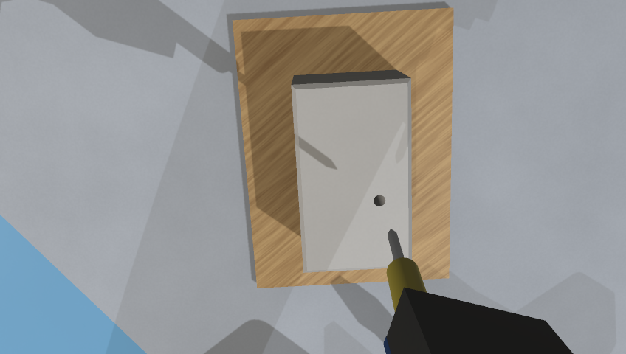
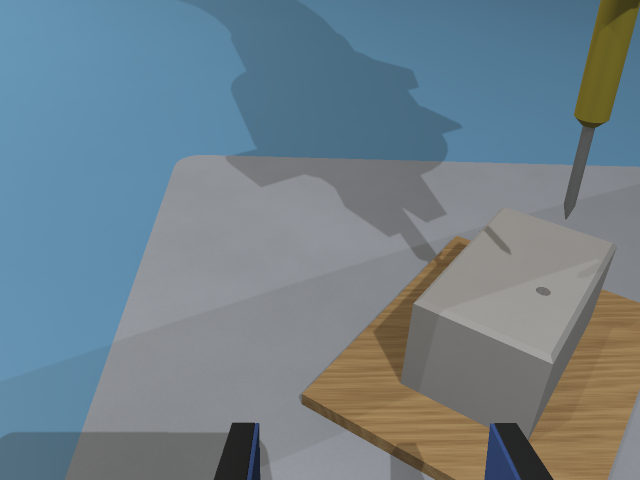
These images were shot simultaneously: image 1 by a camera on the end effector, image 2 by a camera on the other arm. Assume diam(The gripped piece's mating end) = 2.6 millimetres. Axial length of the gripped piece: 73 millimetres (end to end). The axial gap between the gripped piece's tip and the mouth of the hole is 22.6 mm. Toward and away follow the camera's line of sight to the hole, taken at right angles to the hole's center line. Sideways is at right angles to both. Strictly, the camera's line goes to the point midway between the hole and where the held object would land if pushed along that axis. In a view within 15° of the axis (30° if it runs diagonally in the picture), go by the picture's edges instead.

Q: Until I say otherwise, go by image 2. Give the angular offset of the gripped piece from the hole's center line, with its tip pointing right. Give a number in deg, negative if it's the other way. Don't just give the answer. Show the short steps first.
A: Tip at [565, 218]
30 mm back along its center line: [595, 99]
If it were straight, that would be at [601, 100]
The difference has a component of 5.9 px left
At about 4.94 px/mm, that's 5.9 / 4.94 = 1.2 mm
Its back end leans asin(1.2 / 30) = 2° that way, so its tip points right
=> 2
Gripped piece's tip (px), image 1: [390, 229]
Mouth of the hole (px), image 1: [379, 200]
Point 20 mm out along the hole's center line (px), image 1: [388, 223]
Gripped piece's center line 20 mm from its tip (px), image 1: [399, 260]
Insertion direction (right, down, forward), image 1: [-0.01, -0.28, 0.96]
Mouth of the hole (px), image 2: [543, 291]
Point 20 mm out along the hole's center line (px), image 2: [562, 226]
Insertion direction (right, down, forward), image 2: [-0.05, 0.84, 0.55]
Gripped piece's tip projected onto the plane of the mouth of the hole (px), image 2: [543, 293]
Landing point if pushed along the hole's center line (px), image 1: [380, 202]
